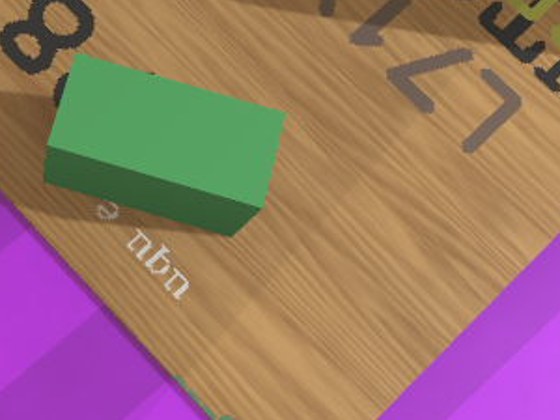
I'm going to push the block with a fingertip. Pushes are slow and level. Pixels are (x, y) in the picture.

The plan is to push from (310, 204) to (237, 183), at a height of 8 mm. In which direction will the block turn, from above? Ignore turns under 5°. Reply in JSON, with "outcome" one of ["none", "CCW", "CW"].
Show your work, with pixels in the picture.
In the picture, it goes mostly left.
The center of mass is at (157, 149). Projected to the push's height, it's at (152, 158).
The push's line passes through the center of mass.
Pushing left, through the center of mass, slides it with almost no turn.
Answer: {"outcome": "none"}
